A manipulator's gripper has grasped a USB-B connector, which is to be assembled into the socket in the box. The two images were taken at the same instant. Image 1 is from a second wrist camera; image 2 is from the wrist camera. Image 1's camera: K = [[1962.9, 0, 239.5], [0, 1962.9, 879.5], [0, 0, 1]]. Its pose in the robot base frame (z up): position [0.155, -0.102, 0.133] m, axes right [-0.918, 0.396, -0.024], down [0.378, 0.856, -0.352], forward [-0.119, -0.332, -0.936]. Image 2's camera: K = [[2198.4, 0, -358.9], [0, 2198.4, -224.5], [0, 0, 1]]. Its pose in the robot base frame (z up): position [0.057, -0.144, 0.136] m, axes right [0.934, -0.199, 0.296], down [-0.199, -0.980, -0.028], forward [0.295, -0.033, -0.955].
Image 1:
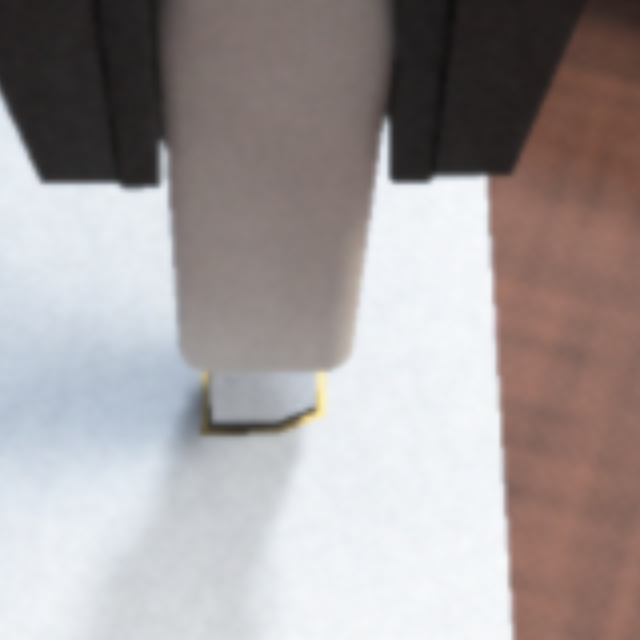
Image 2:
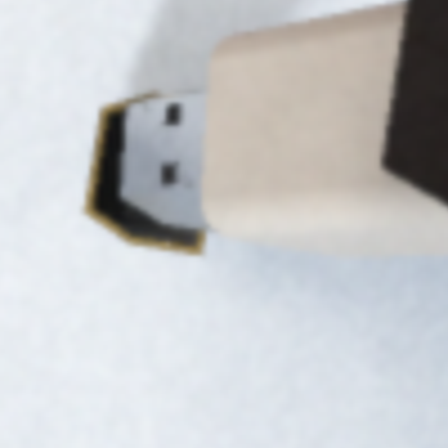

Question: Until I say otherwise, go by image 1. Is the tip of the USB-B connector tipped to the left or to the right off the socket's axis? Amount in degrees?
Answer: left, 1°
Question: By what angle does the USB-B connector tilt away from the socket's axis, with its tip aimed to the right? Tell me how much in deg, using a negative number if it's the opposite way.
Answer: -1
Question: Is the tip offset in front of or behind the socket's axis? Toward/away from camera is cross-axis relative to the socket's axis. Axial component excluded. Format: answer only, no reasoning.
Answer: in front
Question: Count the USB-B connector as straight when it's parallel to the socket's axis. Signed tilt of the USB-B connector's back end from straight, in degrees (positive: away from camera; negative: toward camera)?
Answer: -11°
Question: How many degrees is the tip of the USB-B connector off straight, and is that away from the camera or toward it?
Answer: 11°, away from the camera
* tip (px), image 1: [263, 370]
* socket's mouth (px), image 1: [263, 377]
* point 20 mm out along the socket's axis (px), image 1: [259, 187]
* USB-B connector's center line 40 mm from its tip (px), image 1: [273, 39]
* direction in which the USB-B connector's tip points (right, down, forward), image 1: [0.00, 0.16, 0.99]
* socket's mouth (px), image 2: [153, 170]
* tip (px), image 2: [174, 159]
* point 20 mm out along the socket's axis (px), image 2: [345, 223]
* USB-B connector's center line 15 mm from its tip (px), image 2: [317, 143]
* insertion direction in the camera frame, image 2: [-0.30, 0.03, 0.95]
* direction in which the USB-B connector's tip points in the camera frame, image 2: [-0.30, 0.22, 0.93]
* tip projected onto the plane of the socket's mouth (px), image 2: [155, 154]
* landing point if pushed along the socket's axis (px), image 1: [263, 389]
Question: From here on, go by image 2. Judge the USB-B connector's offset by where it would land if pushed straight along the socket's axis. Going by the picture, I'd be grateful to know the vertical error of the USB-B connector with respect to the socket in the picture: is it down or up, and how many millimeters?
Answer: Up, 1.0 mm
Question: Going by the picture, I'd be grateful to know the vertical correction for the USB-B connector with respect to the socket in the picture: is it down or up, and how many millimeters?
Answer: Down, 1.0 mm
